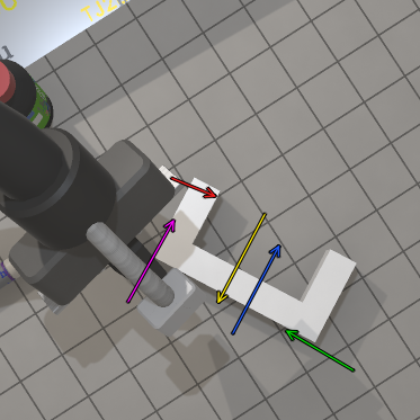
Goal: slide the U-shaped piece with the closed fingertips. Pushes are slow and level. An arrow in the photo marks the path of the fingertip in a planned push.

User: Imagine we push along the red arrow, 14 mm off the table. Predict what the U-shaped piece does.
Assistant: It slides, and turns clockwise by about 10° (seen from above).
